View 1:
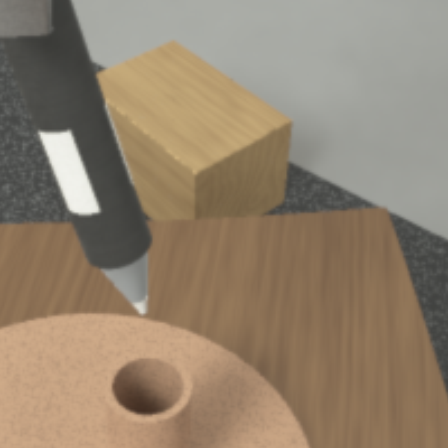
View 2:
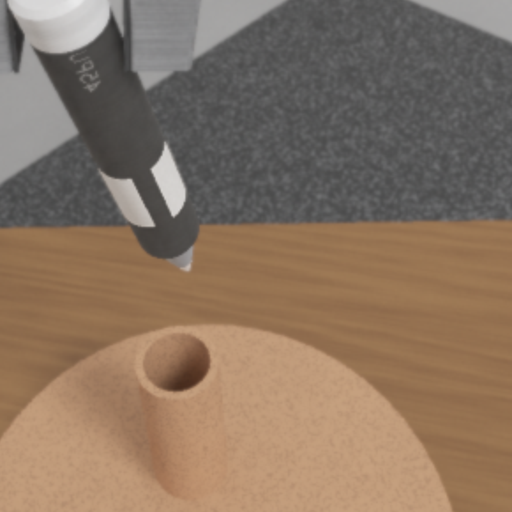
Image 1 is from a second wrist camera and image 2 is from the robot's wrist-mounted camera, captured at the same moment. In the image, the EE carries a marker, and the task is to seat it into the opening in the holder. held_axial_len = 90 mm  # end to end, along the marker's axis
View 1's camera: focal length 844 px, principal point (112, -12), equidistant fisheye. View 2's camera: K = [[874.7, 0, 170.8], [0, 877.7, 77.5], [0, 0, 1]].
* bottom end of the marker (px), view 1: (143, 311)
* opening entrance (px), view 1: (147, 385)
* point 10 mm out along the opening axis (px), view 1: (147, 361)
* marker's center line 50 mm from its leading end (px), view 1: (64, 101)
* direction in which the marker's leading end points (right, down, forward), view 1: [0.28, 0.89, 0.35]
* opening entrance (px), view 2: (176, 361)
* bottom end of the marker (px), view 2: (187, 268)
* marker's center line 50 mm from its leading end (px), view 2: (125, 141)
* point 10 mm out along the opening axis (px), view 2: (173, 336)
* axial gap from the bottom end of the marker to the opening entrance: 35 mm
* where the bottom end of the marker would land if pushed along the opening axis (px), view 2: (197, 363)
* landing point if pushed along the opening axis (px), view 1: (146, 404)
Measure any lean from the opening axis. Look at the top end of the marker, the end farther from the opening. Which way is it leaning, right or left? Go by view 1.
Left
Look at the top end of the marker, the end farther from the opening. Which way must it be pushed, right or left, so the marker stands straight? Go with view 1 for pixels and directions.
Right
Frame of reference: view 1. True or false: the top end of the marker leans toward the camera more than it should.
False
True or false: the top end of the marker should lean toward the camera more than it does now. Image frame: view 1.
True
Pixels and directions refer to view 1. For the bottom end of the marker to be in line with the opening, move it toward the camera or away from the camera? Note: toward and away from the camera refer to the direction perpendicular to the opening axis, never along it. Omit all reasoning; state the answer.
away
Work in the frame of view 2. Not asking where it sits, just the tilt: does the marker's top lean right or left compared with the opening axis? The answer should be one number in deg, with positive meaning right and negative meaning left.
-9
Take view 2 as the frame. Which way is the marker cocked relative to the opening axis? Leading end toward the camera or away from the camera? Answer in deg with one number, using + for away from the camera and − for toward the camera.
13
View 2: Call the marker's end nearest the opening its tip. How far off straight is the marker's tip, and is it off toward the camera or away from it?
13°, away from the camera
